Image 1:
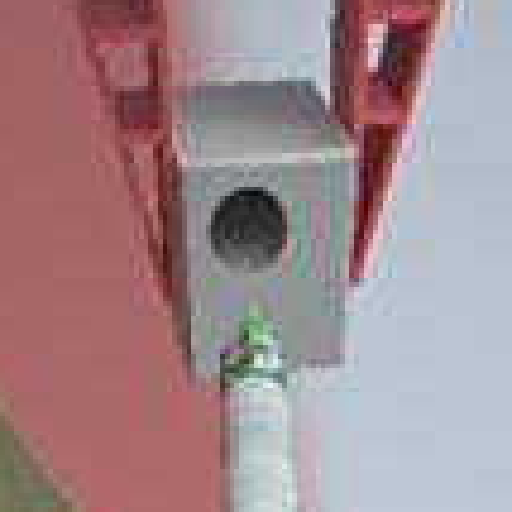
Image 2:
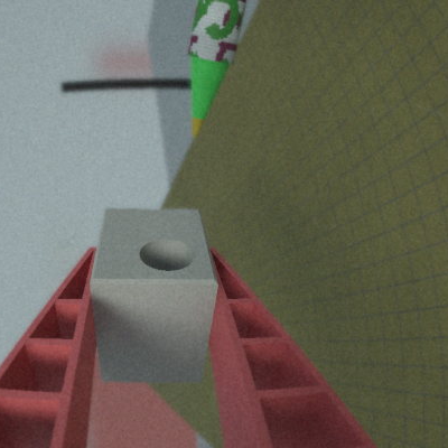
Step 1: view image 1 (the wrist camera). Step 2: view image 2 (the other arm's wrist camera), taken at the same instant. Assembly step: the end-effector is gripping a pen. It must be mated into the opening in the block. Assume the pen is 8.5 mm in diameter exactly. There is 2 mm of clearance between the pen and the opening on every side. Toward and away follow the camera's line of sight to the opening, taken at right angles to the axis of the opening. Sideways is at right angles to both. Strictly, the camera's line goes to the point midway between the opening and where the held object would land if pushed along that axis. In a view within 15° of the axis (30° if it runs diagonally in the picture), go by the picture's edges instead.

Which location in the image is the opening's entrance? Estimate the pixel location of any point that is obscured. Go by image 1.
[248, 231]
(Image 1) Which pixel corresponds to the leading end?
[249, 311]
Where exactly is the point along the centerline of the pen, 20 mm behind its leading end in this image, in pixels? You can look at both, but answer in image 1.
[253, 379]
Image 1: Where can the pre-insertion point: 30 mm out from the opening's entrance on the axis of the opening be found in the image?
[283, 316]
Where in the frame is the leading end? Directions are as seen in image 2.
[194, 136]
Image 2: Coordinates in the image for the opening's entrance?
[167, 254]
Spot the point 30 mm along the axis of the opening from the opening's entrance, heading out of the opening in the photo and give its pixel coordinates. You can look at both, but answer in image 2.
[172, 124]
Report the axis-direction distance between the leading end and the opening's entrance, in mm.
27.8 mm
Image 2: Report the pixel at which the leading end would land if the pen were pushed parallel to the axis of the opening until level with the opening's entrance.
[186, 254]
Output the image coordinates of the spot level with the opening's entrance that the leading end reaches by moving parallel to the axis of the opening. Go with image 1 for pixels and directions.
[220, 233]
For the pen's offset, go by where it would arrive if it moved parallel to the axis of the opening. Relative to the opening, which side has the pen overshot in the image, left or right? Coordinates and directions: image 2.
Right
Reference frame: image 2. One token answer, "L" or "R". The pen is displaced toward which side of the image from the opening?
R
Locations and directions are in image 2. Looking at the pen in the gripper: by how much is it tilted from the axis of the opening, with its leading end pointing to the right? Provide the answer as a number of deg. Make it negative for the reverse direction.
-8
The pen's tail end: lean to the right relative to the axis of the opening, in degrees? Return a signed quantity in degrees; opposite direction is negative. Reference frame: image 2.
8
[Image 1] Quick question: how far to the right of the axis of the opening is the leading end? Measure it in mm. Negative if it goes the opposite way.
-4.1
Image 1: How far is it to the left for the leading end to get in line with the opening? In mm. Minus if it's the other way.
-4.1
